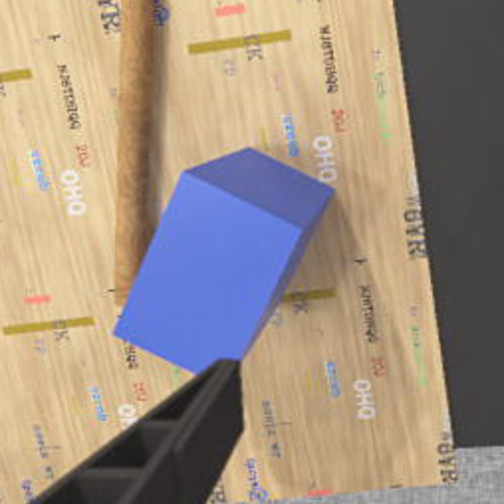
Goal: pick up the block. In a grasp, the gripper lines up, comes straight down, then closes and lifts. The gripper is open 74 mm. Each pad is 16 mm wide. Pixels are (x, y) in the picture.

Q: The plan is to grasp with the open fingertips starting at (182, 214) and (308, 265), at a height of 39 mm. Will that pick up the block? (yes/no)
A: yes
